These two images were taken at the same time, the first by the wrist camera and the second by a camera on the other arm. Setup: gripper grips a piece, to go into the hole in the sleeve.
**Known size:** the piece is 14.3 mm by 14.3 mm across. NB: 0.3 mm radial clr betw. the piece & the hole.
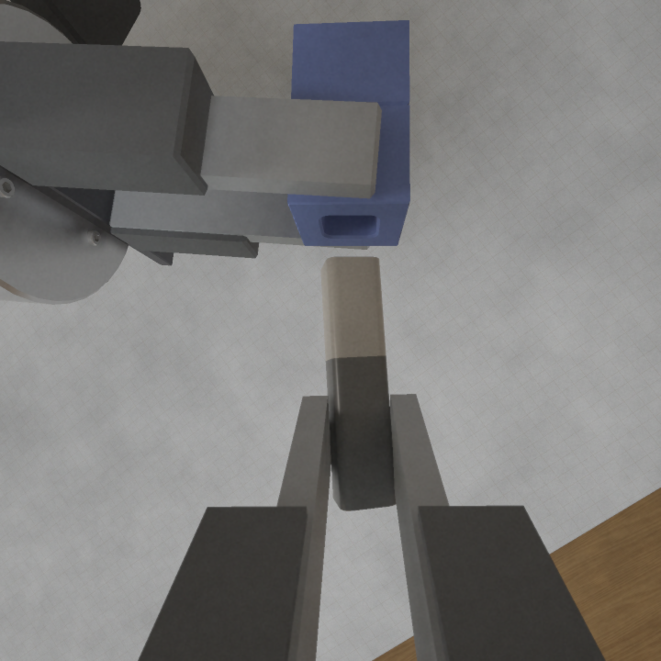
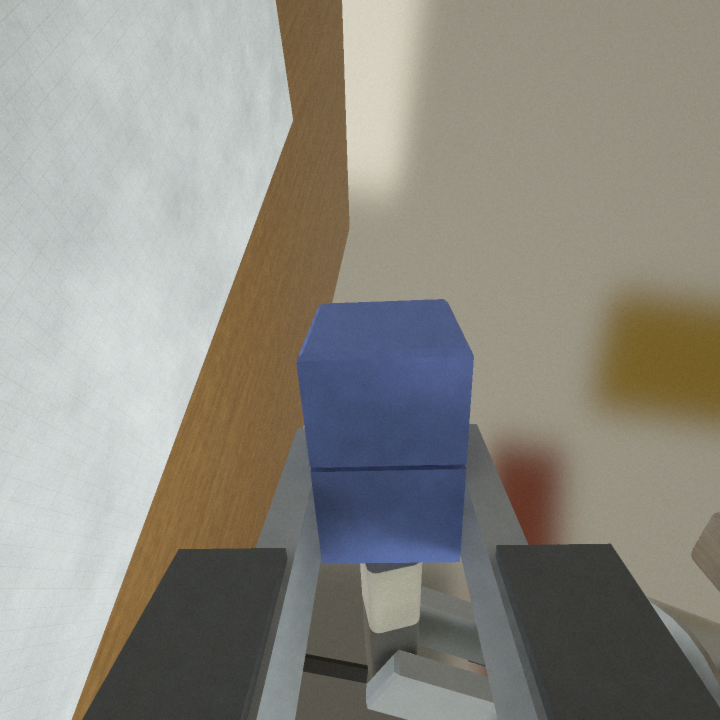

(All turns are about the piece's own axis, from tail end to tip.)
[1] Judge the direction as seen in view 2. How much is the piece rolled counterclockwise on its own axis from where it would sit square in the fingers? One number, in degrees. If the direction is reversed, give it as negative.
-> 14
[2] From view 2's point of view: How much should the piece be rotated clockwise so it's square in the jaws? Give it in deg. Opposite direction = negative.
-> 14
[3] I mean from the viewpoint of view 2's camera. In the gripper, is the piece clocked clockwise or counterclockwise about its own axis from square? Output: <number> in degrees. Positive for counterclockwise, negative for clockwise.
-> 14
